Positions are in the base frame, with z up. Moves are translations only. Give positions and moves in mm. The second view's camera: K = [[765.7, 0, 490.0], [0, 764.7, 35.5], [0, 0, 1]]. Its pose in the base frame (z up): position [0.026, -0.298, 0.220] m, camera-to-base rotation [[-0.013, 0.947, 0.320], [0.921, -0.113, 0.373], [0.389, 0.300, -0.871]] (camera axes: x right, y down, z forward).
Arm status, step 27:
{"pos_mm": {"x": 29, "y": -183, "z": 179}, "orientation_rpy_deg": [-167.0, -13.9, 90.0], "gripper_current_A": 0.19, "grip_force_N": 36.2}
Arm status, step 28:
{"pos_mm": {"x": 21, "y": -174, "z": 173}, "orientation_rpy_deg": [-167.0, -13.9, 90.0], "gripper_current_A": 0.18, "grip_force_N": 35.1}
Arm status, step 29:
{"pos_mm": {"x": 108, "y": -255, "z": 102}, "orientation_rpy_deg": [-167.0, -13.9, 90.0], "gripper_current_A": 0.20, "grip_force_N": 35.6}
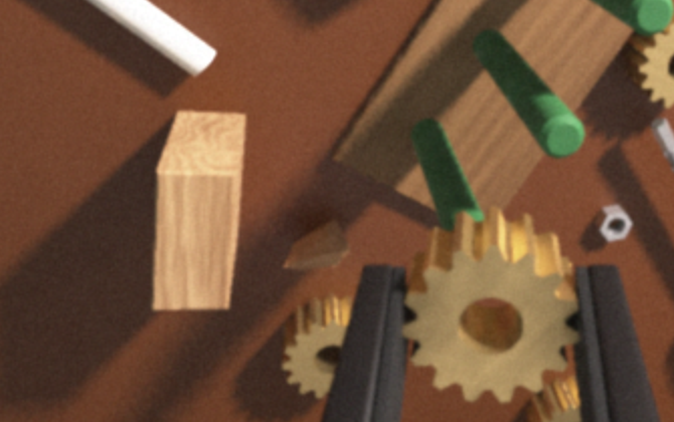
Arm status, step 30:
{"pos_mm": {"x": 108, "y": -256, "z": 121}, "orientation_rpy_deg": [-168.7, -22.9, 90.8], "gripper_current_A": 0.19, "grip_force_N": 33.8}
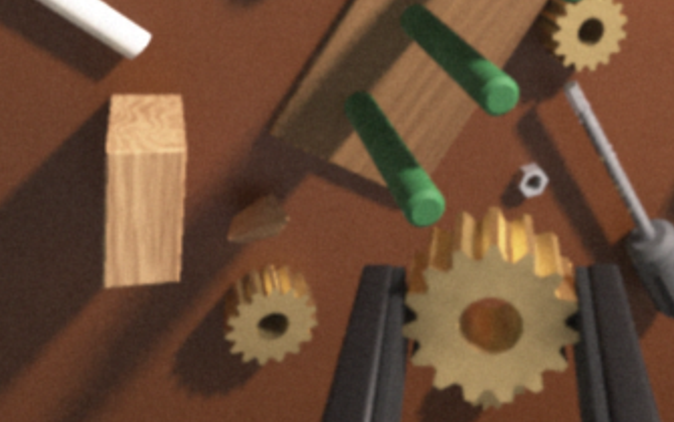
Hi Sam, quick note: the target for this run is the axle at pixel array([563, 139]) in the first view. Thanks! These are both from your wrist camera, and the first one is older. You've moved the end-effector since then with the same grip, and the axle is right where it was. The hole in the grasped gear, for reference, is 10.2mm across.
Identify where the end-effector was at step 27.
{"x": 29, "y": -183, "z": 179}
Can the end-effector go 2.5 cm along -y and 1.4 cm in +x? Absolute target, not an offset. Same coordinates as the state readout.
{"x": 122, "y": -281, "z": 121}
